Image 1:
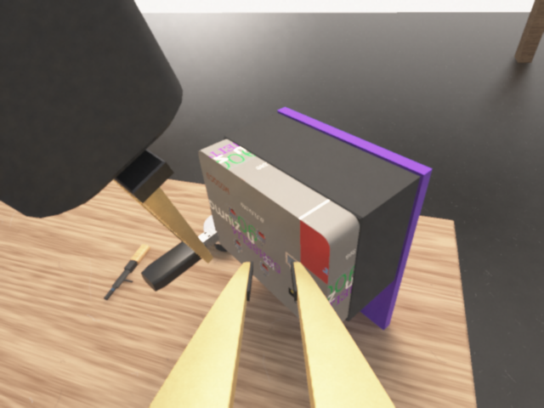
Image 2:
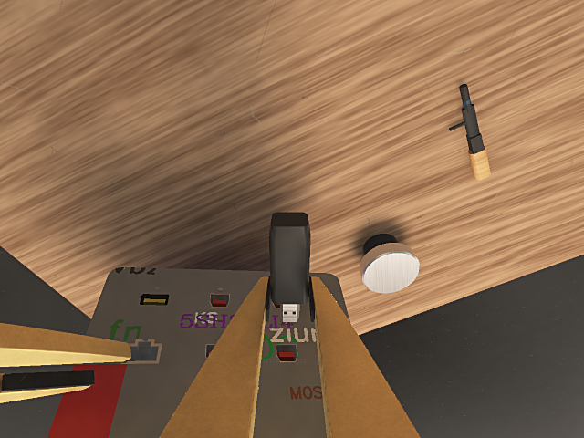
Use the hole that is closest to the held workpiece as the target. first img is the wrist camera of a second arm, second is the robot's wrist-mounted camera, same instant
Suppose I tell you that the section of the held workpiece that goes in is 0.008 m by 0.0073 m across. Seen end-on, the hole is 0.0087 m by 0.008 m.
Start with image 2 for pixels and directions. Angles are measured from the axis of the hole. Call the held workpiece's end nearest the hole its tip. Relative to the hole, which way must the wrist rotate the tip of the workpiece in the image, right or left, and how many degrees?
Left, 8 degrees
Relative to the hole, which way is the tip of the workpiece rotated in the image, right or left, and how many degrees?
Right, 8 degrees
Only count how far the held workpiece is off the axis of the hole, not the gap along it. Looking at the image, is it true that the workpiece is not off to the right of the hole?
Yes
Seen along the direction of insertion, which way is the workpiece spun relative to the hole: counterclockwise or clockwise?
It's spun clockwise.
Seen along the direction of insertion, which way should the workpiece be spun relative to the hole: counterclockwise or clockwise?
It should be spun counterclockwise.
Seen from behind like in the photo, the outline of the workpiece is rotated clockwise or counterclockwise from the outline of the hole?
clockwise
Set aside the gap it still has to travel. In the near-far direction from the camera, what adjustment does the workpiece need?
Move it nearer the camera.
